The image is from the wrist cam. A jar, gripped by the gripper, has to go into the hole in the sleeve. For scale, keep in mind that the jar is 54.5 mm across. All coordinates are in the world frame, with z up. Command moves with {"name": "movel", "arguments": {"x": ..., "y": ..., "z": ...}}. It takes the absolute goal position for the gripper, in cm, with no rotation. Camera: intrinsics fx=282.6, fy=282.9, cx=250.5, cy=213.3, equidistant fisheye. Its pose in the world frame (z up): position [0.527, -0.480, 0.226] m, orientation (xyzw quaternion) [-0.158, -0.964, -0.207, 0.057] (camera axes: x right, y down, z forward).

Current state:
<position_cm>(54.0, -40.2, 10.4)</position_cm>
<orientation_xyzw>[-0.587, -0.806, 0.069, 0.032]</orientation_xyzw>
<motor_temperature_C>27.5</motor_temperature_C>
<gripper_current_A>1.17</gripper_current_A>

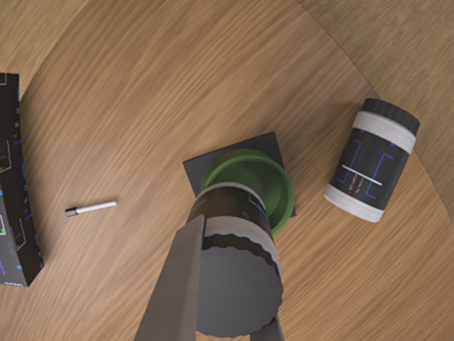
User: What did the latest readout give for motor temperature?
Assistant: 27.5 C
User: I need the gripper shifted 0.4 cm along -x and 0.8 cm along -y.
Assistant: {"name": "movel", "arguments": {"x": 53.6, "y": -41.0, "z": 10.4}}
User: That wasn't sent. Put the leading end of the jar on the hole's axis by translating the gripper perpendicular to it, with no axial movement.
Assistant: {"name": "movel", "arguments": {"x": 52.2, "y": -40.6, "z": 10.4}}
